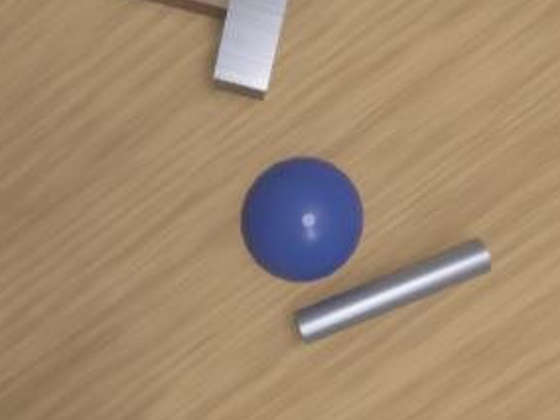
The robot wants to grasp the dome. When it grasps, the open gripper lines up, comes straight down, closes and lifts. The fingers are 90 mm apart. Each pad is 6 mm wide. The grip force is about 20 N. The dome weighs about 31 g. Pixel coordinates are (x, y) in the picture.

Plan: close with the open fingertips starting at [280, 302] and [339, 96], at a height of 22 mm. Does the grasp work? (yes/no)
no
